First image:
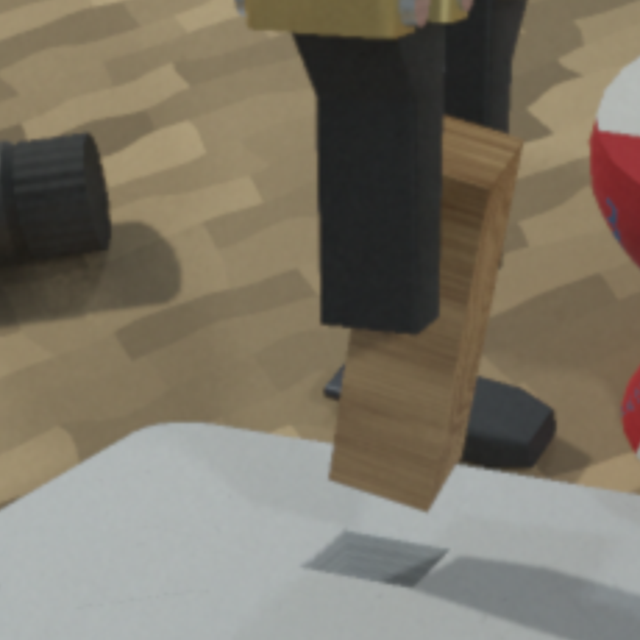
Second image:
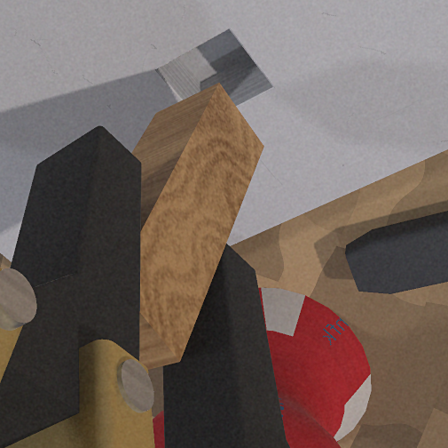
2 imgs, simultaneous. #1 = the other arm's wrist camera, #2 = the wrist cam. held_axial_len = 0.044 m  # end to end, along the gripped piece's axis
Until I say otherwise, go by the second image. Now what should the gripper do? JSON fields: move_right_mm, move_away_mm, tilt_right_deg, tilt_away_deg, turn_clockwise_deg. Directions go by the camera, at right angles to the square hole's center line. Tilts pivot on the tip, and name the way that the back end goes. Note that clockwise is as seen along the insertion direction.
{"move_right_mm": 1.5, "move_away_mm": -0.9, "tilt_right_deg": 17, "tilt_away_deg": 7, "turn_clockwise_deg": 3}
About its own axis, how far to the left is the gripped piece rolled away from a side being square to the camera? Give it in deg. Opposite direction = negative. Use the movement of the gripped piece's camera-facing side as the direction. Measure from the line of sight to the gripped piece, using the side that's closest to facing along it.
-33
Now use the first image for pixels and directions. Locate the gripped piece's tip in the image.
(395, 467)
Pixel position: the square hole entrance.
(378, 557)
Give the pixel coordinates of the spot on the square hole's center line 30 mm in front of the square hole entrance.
(387, 321)
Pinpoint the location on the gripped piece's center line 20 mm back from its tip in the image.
(419, 330)
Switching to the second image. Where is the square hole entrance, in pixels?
(215, 79)
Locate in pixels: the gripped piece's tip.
(209, 129)
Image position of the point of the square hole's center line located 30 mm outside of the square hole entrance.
(225, 206)
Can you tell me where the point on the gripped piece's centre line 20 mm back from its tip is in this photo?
(170, 207)
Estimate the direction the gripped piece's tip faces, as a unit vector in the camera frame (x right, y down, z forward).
[0.34, -0.52, 0.79]
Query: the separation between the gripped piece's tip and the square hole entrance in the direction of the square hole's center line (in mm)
11.9
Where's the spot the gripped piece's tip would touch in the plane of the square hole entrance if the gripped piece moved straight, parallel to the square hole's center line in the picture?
(206, 84)
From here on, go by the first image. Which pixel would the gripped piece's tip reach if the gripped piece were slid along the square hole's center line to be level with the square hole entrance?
(391, 559)
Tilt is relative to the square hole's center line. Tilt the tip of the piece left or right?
Right
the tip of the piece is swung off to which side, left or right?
left
